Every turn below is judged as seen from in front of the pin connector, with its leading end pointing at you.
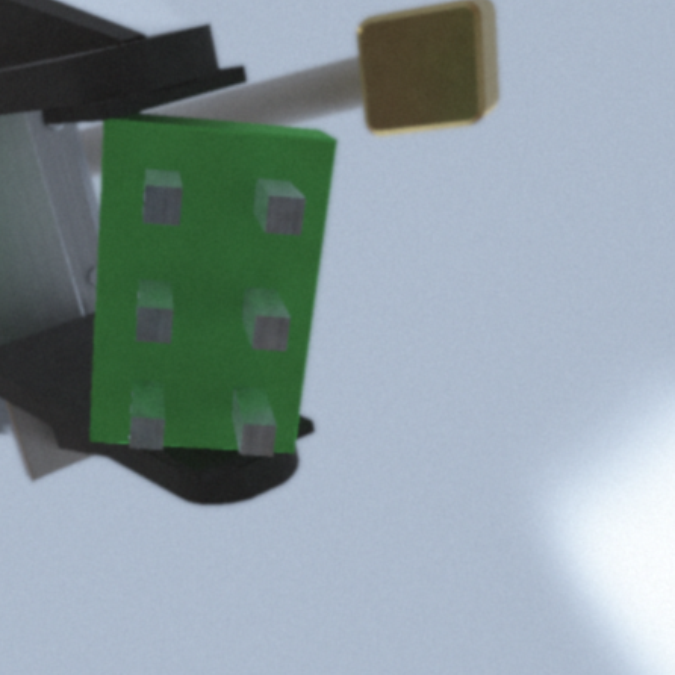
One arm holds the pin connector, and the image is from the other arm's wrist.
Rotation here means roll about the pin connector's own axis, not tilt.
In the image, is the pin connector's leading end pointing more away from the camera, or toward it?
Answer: Toward
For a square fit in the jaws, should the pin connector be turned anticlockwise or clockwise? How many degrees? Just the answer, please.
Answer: 18° anticlockwise
